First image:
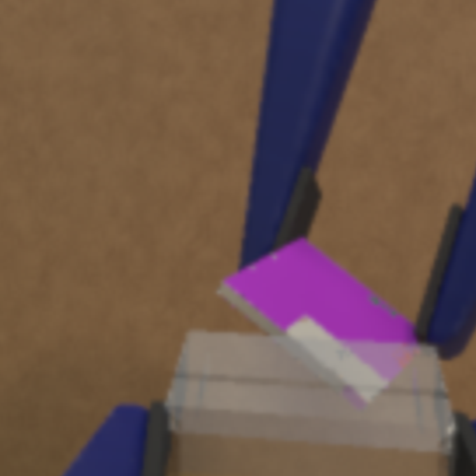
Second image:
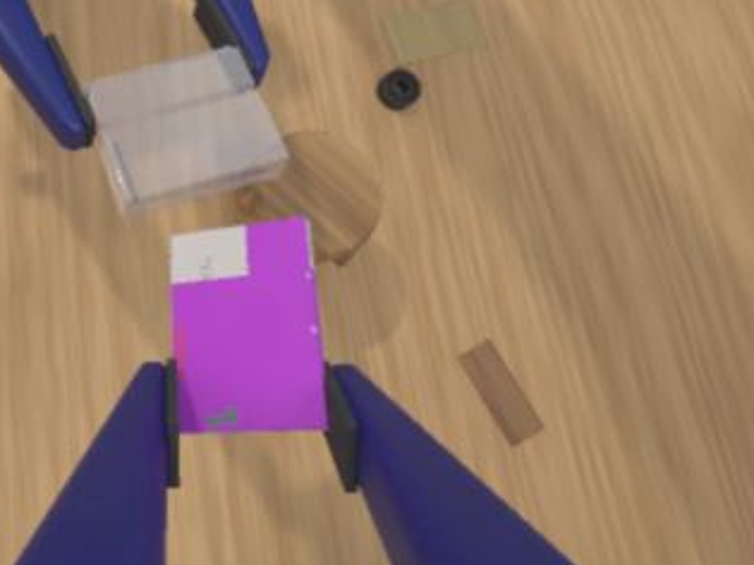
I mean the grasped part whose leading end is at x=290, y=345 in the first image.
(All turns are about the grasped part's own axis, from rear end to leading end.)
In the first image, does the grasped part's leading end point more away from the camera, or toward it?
Toward
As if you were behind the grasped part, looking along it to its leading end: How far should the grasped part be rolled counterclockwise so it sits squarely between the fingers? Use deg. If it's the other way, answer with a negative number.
-23.8
